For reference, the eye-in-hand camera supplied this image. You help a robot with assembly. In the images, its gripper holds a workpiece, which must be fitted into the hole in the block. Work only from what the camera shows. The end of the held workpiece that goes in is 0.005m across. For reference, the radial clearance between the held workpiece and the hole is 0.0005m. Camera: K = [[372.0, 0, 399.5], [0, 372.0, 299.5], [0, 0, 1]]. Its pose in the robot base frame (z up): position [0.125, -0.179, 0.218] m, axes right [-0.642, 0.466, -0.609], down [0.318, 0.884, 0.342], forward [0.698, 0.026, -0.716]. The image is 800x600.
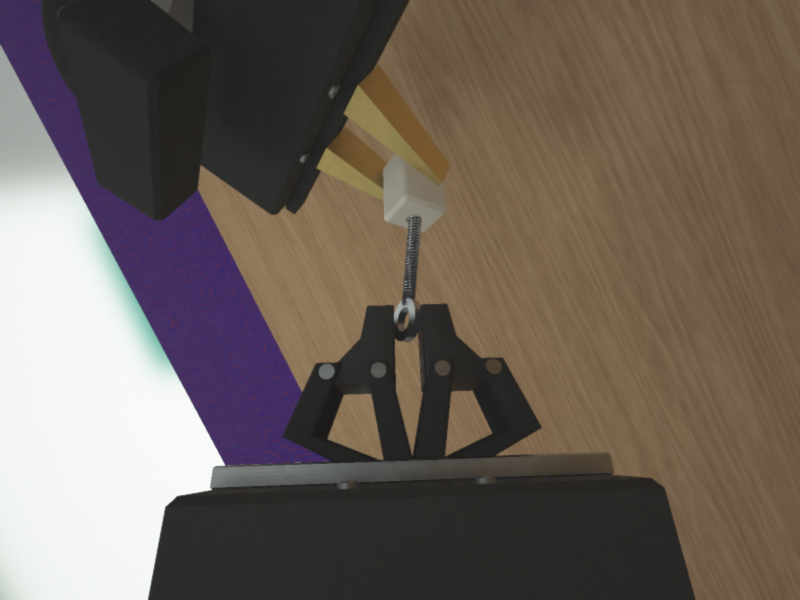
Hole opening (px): [413, 219]
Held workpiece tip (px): [415, 218]
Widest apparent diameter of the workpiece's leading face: 13 px
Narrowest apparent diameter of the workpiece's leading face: 6 px
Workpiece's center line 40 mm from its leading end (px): [406, 323]
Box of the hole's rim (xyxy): [405, 215, 421, 224]
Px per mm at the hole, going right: 2.5
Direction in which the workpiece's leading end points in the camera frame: [0.09, -0.96, 0.27]
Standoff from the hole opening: 5 mm
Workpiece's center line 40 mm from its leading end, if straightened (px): [421, 319]
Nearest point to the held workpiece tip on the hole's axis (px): [414, 231]
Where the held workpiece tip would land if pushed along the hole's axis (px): [414, 205]
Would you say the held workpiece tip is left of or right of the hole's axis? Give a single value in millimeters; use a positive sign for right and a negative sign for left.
1
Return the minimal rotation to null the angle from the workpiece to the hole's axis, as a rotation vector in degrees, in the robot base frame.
[-1, -6, 8]
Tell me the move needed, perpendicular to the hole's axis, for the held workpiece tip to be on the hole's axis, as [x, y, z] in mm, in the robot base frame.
[6.9, 3.2, -4.6]
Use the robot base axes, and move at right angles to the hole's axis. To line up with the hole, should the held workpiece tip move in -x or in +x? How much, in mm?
+x, 7 mm
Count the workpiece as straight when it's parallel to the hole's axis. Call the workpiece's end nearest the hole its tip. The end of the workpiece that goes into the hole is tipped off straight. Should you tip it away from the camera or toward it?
away
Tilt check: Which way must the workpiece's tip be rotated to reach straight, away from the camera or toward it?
The tip must be rotated 7° away from the camera.
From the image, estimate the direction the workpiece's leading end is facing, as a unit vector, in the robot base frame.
[-0.17, -0.80, -0.57]
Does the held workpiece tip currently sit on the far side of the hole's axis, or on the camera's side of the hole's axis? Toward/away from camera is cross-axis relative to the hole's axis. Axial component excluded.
Camera's side
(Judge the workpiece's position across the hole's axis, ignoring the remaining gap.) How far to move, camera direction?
9 mm away from the camera.
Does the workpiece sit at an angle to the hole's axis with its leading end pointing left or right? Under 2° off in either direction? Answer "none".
Right
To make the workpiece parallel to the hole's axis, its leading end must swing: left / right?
Left
